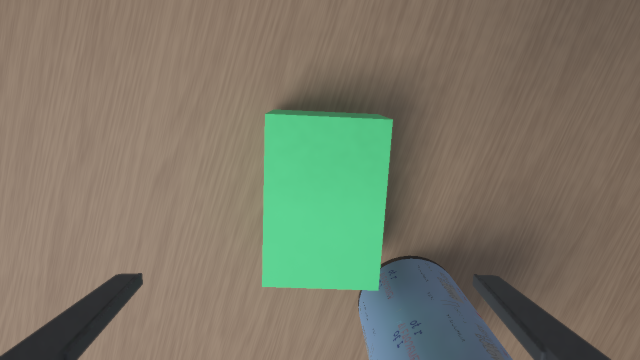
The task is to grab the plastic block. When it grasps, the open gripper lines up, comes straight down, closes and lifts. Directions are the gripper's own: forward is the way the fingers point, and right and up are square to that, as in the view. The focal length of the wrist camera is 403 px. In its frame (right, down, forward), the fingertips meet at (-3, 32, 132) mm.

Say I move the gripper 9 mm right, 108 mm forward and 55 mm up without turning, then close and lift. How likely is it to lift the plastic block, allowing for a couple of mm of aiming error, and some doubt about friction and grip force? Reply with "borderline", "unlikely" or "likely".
unlikely

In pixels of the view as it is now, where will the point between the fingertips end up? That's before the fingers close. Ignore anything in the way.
(327, 99)
